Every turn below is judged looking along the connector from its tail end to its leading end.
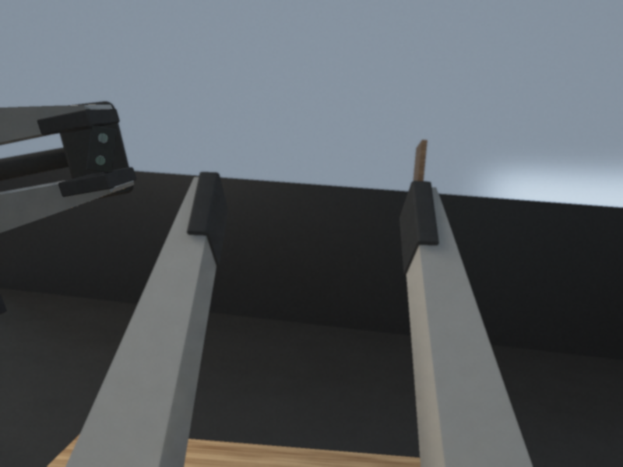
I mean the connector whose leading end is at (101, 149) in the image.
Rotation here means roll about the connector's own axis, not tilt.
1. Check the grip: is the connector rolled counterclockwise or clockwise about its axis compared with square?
Counterclockwise
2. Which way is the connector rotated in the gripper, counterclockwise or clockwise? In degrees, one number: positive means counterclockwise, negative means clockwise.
+22
